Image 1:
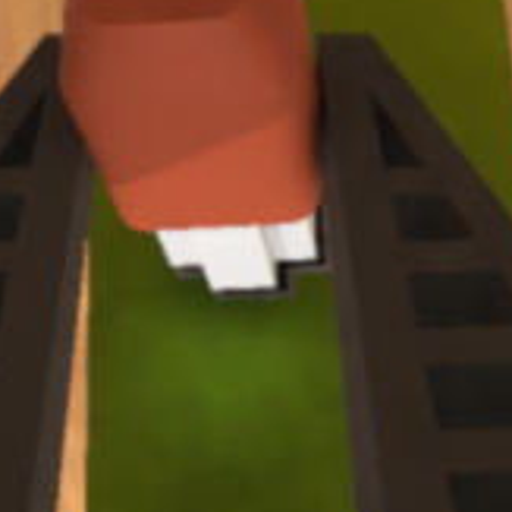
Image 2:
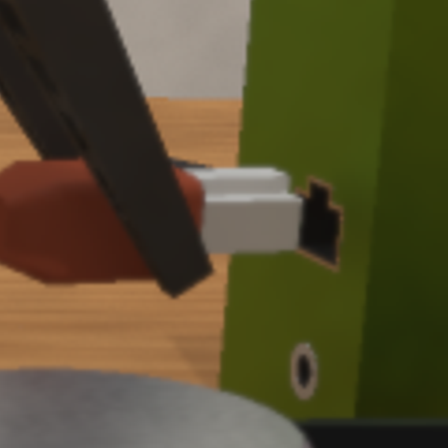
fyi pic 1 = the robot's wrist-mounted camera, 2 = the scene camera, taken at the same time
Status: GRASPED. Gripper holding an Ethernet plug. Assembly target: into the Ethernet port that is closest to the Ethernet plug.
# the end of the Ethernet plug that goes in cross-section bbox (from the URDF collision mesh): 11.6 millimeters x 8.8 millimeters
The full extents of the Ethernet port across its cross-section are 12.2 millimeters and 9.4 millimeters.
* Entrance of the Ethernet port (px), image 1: [253, 229]
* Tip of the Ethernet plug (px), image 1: [243, 225]
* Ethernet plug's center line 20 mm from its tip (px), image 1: [210, 118]
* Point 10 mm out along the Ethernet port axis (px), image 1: [254, 181]
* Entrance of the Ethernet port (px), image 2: [316, 229]
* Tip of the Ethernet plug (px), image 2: [275, 213]
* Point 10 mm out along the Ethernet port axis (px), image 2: [245, 229]
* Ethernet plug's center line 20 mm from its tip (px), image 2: [138, 218]
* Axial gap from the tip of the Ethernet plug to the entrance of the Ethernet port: 6.4 mm
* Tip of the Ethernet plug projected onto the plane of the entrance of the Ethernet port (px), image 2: [321, 213]
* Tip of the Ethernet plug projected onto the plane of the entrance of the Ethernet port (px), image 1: [243, 253]

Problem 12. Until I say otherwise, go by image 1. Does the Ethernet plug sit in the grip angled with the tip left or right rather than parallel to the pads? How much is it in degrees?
7.8° right

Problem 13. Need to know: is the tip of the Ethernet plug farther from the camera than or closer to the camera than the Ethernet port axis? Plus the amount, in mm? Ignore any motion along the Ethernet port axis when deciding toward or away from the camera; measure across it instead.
2.3 mm closer

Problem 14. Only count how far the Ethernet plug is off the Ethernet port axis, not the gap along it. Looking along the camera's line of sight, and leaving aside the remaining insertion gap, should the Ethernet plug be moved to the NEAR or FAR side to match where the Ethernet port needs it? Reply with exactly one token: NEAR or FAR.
FAR

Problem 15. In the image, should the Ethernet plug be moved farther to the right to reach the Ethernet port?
Yes

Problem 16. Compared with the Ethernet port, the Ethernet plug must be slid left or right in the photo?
Right

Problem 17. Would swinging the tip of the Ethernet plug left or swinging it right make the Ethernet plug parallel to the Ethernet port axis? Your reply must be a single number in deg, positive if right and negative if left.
-6.7

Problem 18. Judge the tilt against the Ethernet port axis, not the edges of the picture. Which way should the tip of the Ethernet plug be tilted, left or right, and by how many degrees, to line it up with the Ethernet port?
Left, 6.7 degrees
